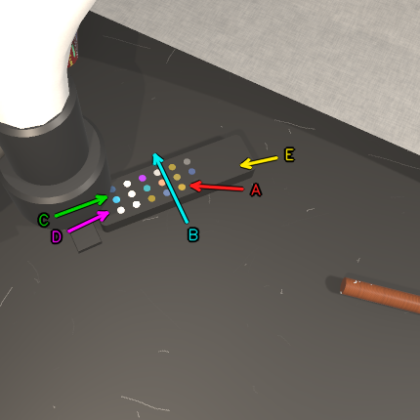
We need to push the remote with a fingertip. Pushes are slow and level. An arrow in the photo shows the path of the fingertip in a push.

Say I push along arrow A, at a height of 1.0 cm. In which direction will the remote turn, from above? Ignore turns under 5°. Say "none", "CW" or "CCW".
CCW
